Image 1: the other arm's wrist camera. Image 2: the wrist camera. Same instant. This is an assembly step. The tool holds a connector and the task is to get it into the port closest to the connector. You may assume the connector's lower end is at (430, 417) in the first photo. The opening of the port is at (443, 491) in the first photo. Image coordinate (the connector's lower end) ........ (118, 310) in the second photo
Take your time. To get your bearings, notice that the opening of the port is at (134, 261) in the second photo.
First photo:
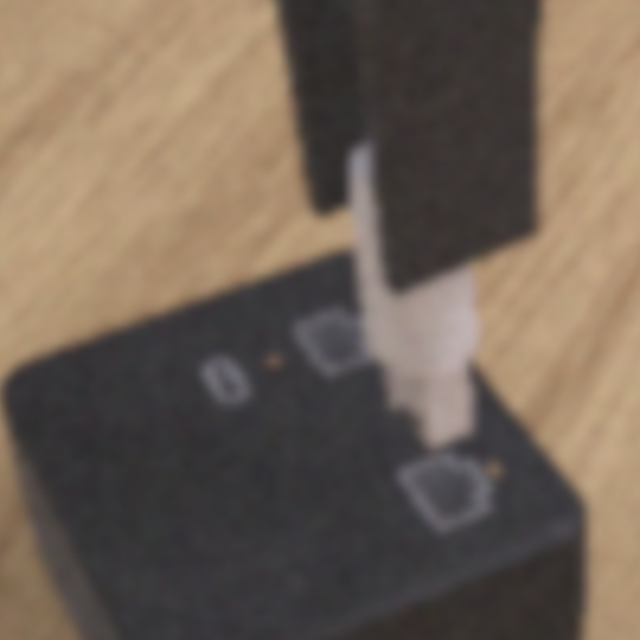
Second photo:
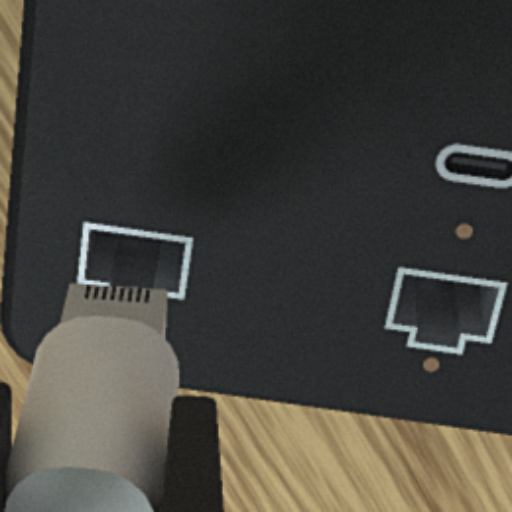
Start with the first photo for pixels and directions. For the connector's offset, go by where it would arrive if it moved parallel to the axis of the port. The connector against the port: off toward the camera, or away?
toward the camera
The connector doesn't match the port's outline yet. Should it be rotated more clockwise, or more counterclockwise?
It should be rotated more clockwise.
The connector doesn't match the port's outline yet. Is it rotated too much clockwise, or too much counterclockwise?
It's rotated too much counterclockwise.
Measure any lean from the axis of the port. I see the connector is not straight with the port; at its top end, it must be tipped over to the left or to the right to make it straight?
It must be tipped to the right.
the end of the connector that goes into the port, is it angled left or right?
right
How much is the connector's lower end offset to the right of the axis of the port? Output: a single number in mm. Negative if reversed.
-1.4
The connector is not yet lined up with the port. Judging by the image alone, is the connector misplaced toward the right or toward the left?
Toward the left
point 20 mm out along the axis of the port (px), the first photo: (438, 393)
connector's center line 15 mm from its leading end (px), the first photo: (422, 340)
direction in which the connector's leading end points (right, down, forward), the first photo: [0.00, 0.71, 0.70]
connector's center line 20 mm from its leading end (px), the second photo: (103, 393)
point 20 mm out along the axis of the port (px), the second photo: (119, 338)
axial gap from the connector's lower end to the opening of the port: 16.7 mm
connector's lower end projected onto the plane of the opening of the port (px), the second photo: (130, 247)
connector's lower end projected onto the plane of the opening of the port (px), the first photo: (435, 498)
